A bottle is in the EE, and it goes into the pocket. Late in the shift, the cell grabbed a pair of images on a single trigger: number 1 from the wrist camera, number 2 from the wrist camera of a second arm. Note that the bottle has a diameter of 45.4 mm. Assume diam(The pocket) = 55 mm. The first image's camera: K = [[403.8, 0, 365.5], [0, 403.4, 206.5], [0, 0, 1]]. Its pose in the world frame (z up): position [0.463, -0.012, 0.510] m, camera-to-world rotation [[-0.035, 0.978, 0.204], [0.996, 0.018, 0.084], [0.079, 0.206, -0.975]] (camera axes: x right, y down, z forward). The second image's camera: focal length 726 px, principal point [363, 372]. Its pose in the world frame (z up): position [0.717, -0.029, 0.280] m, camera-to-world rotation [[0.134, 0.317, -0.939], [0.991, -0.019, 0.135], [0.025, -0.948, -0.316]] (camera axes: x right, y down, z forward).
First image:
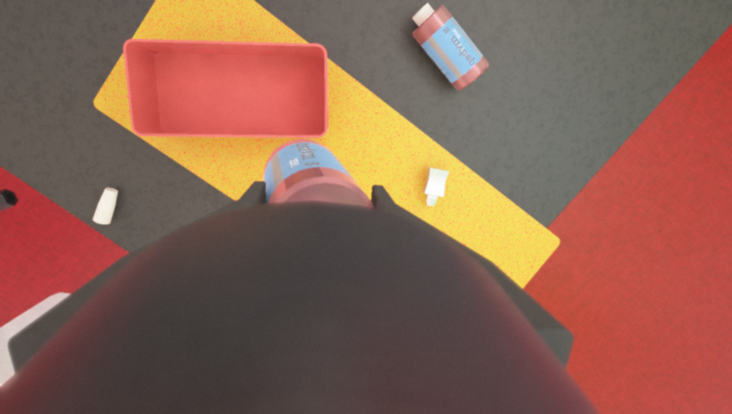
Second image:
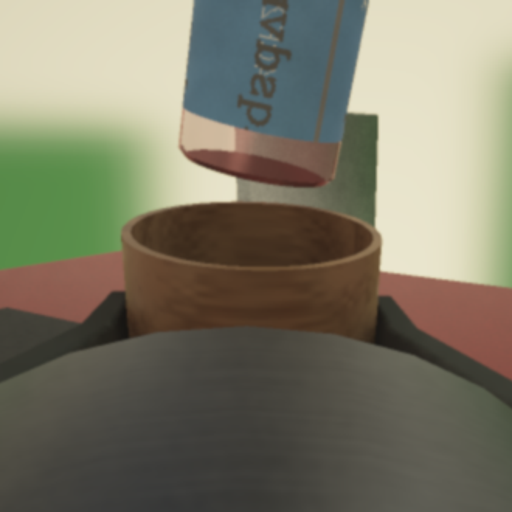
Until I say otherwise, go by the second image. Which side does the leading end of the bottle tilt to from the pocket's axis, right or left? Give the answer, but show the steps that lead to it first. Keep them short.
Leading end at [256, 167]
30 mm back along its center line: [273, 58]
If it were straight, that would be at [256, 55]
The difference has a component of 16.8 px right
At about 3.68 px/mm, that's 16.8 / 3.68 = 4.6 mm
Its back end leans asin(4.6 / 30) = 9° that way, so its leading end points left
Answer: Left
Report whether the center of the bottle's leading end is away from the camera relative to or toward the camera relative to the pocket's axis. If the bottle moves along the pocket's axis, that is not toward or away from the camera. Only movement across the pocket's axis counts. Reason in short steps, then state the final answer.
The second image: leading end at [256, 167], pocket at [255, 230]
The first image: leading end at [302, 176], pocket at [302, 251]
Let g be the gap along the axis, d the offset away from the second image's camera, and s the offset to the right in the second image
s ≈ 0.4 mm
In the second image it looks 18.0 mm out along the axis: 0.97 g + 0.26 d = 18.0
In the first image it looks -44.0 mm out along the axis: 0.43 g - 0.89 d - 0.1 s = -44.0
Solving: g = 4.7 mm, d = 51.7 mm
Answer: Away
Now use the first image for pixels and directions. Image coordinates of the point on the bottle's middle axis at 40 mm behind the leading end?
[310, 197]
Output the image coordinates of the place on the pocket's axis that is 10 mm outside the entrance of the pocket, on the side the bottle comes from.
[302, 258]
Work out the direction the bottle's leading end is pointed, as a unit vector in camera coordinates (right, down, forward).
[-0.24, -0.33, 0.91]
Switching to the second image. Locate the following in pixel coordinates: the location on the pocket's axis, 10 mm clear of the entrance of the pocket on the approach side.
[254, 186]
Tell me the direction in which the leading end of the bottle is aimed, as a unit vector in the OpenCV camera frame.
[-0.21, 0.89, 0.41]
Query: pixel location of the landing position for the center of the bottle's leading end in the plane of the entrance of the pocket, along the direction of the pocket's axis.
[256, 184]
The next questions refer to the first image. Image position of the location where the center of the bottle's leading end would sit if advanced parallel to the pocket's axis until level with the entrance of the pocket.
[302, 174]
